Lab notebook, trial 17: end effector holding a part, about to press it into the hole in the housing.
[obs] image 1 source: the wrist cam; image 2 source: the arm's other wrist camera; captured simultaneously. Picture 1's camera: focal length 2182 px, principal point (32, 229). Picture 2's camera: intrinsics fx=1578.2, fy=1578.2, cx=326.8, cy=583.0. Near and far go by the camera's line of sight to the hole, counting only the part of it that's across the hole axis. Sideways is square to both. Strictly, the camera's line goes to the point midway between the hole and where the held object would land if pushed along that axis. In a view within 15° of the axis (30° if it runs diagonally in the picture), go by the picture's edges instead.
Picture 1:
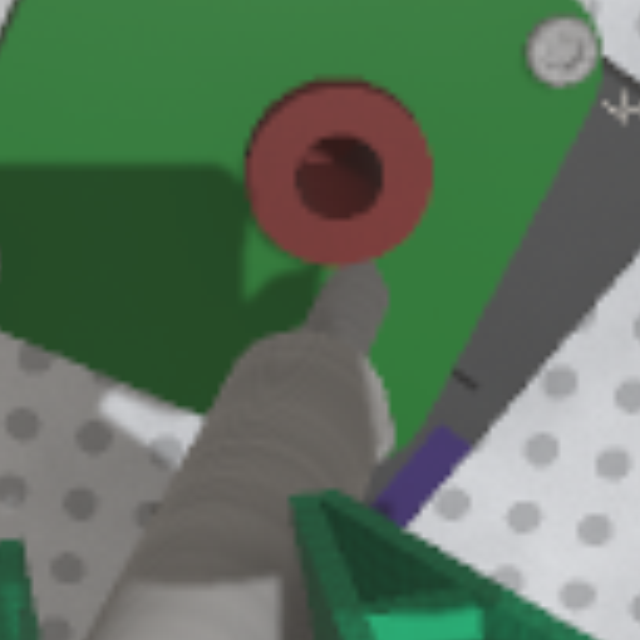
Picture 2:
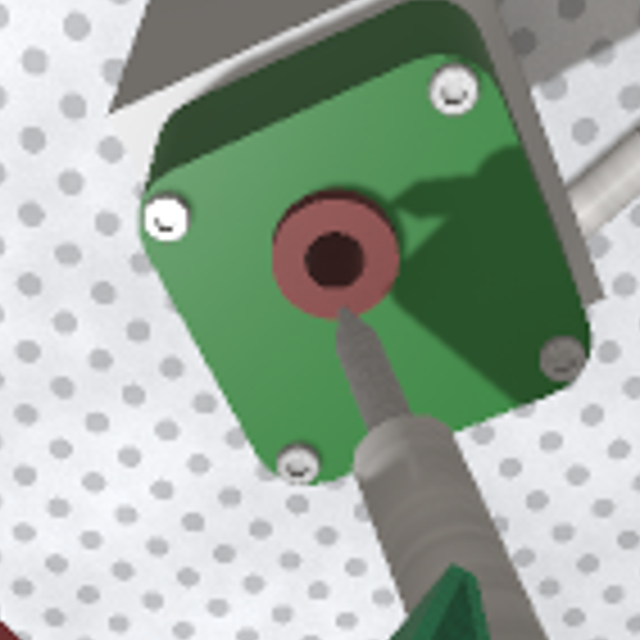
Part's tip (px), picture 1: (370, 263)
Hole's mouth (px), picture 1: (339, 177)
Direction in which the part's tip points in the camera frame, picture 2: [-0.21, -0.65, 0.73]
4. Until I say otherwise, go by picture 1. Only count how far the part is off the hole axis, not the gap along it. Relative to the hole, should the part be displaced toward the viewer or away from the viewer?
Toward the viewer
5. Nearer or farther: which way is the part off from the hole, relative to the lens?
Farther
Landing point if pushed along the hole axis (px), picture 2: (340, 246)
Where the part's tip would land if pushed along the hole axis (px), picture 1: (347, 198)
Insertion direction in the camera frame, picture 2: [0.00, -0.56, 0.83]
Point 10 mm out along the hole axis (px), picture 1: (349, 206)
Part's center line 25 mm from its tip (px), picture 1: (323, 368)
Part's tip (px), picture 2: (342, 308)
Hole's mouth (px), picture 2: (335, 260)
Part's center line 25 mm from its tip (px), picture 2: (388, 419)
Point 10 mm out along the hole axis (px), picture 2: (335, 289)
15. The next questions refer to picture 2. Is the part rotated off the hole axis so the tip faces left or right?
Left
